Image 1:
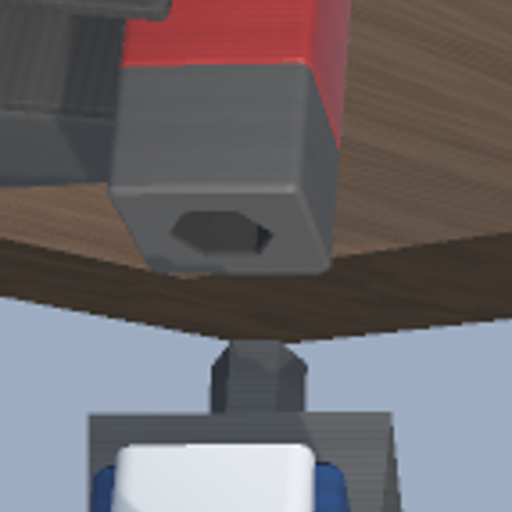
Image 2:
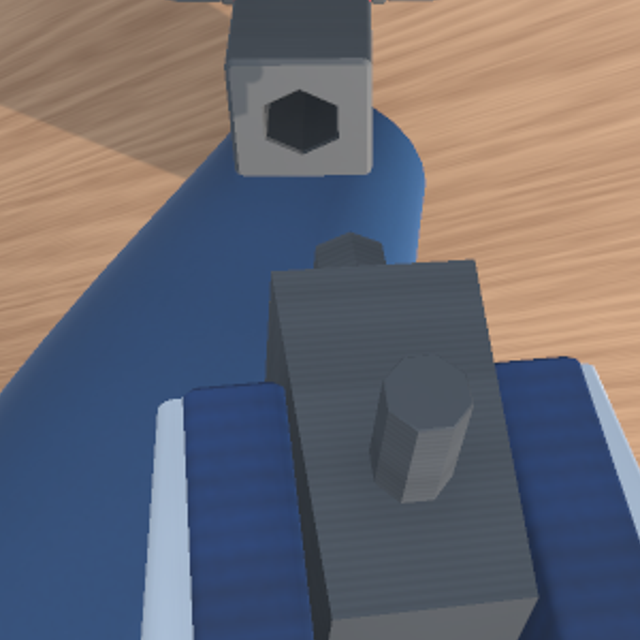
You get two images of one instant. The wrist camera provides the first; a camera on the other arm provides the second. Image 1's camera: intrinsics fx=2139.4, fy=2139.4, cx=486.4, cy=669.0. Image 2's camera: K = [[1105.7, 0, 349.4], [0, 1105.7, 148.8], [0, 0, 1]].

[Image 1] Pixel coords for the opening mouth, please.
(221, 235)
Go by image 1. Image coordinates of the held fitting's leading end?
(259, 362)
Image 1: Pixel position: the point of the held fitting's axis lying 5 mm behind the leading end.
(255, 431)
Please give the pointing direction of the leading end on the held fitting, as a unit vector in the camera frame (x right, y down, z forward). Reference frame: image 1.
[0.00, -0.91, 0.42]
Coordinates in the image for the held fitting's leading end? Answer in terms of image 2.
(346, 255)
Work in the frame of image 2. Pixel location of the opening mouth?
(300, 122)
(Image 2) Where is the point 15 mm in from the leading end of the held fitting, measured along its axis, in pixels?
(377, 427)
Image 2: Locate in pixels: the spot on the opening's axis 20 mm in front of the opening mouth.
(290, 313)
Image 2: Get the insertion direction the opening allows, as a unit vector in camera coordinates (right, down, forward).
[0.00, -0.67, 0.74]
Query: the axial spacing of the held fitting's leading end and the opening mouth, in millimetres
10.8
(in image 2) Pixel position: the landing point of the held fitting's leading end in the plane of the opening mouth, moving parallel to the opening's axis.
(347, 160)
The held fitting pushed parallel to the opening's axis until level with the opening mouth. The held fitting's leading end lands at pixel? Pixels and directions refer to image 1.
(273, 205)
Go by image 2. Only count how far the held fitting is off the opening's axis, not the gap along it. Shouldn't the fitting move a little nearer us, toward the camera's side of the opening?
Yes
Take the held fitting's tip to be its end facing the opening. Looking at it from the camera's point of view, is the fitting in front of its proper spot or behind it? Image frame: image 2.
behind
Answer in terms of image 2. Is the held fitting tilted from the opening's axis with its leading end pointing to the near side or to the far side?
near side
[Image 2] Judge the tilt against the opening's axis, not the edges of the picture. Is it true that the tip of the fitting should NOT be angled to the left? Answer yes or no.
yes
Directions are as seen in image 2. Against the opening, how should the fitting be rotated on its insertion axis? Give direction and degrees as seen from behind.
Anticlockwise 5.1°
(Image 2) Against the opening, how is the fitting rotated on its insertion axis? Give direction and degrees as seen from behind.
Clockwise 5.1°
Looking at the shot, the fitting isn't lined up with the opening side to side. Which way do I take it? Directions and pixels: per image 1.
Left
